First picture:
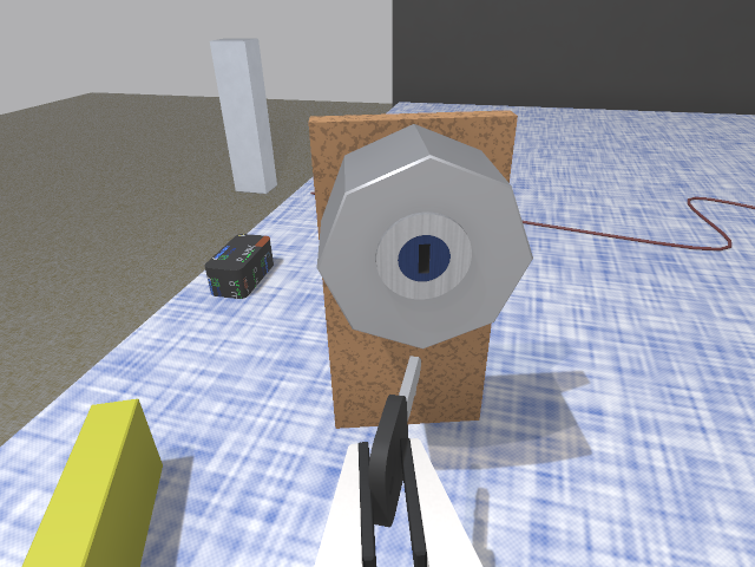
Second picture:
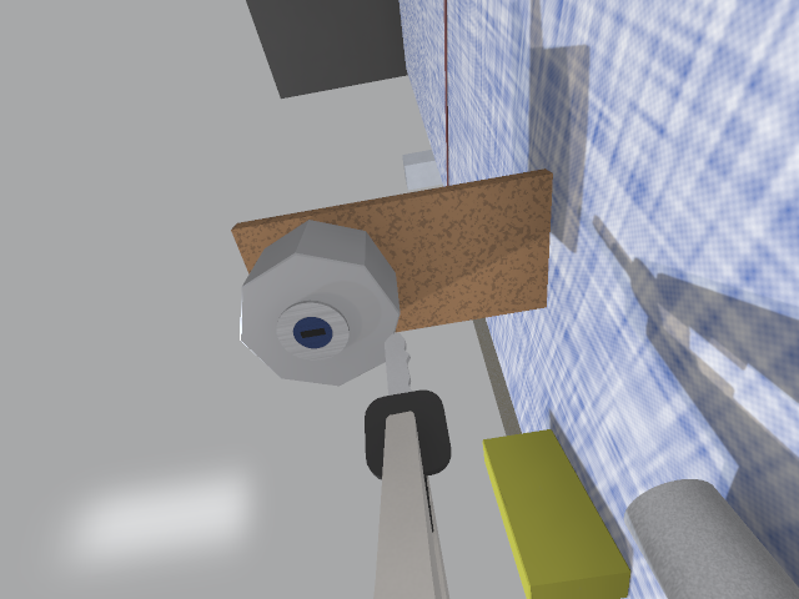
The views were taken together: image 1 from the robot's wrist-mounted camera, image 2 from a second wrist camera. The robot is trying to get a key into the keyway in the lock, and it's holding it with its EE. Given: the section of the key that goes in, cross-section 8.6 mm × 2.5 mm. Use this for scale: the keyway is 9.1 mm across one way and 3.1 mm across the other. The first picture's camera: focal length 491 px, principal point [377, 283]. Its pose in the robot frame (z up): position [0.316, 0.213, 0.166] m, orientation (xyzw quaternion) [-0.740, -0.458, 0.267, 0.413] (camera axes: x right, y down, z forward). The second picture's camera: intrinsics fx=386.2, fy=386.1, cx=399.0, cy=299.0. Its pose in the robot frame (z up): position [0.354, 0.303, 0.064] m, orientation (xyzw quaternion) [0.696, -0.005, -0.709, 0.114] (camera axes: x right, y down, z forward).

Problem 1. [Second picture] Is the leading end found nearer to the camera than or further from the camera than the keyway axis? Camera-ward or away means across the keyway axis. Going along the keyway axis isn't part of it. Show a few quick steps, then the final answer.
The second picture: leading end at [396, 335], keyway at [313, 333]
The first picture: leading end at [416, 361], keyway at [424, 259]
Let g be the gap along the axis, d the offset away from the second picture's camera, and s the offset to the right in the second picture
s ≈ 30.0 mm
In the second picture it looks -4.9 mm out along the axis: 0.6 g + 0.79 d - 0.14 s = -4.9
In the first picture it looks 28.3 mm out along the axis: 0.49 g - 0.46 d + 0.74 s = 28.3
Solving: g = 6.8 mm, d = -6.0 mm
=> Nearer
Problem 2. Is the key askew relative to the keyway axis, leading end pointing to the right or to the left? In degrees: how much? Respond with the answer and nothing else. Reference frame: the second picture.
Left, 4°
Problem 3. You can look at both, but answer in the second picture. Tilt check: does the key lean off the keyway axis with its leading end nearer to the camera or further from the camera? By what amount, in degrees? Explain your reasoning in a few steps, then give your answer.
Leading end at [396, 335]
20 mm back along its center line: [401, 385]
If it were straight, that would be at [399, 373]
The difference has a component of 13.7 px further from the camera
At about 2.39 px/mm, that's 13.7 / 2.39 = 5.7 mm
Its back end leans asin(5.7 / 20) = 17° that way, so its leading end points nearer to the camera
=> Nearer, 17°
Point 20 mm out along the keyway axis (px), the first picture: [435, 298]
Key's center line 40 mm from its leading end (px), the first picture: [386, 472]
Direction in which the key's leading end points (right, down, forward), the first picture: [0.24, -0.49, 0.84]
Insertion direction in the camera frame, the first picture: [-0.06, -0.51, 0.86]
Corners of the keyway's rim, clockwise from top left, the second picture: [299, 331], [324, 327], [326, 334], [302, 338]
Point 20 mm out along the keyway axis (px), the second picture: [305, 369]
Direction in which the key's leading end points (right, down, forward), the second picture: [-0.09, -0.74, 0.67]
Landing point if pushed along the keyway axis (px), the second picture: [395, 324]
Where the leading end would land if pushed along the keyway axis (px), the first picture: [413, 347]
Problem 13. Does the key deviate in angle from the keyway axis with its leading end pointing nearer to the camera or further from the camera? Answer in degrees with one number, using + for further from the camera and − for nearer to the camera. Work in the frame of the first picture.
+5
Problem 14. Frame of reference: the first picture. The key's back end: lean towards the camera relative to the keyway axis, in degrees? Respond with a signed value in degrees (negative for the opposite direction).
+5
